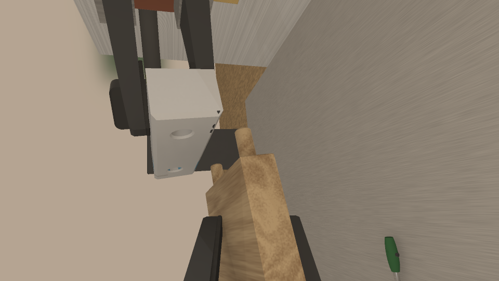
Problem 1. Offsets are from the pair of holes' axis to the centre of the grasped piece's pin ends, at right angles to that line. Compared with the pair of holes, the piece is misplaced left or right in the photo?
Right
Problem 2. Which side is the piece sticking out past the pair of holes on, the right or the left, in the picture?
right
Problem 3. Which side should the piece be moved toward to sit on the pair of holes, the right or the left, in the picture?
left
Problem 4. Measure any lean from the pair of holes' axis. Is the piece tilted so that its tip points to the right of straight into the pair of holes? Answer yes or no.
yes
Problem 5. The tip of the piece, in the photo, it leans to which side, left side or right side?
right
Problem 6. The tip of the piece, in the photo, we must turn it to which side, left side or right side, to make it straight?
left
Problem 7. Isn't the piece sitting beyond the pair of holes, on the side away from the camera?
Yes
